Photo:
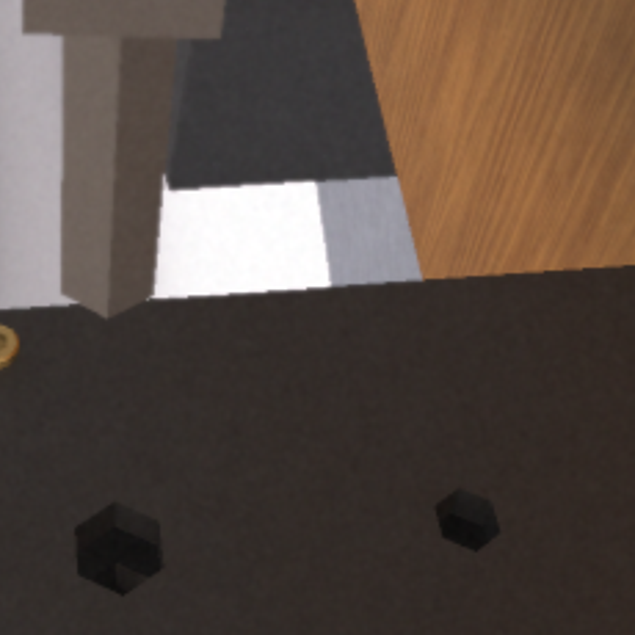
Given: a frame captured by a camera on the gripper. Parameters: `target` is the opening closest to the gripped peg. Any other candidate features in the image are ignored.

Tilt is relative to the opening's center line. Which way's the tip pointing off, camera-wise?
Away from the camera.
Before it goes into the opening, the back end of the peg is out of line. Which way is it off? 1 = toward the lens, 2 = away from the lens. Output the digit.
1
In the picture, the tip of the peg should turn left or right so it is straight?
right
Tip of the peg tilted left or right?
Left
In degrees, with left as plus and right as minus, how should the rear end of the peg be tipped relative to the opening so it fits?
+2°
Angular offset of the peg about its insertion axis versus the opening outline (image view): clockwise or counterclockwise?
clockwise
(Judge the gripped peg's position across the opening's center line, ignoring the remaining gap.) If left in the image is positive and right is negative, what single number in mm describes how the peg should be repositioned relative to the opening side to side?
-0.9 mm
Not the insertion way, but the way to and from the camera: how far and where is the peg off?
2.1 mm too far from the camera
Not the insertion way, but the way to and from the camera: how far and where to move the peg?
2.1 mm closer to the camera
